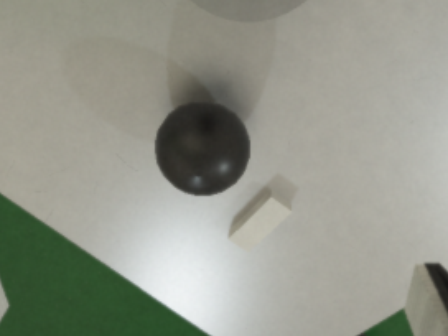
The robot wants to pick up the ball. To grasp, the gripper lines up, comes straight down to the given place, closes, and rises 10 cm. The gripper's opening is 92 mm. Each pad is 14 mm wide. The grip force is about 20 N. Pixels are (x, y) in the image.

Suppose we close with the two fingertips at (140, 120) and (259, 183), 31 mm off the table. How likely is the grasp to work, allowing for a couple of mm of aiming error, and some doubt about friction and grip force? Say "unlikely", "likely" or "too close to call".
likely
